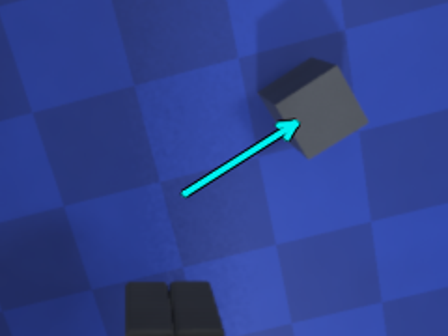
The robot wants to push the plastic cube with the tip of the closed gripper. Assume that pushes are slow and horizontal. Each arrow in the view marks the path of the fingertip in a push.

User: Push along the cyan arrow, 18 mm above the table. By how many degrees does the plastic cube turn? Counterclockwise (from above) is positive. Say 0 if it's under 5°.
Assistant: 0

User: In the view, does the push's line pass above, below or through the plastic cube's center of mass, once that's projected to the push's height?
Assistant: Through it

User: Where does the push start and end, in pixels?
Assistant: From [184, 193] to [295, 123]
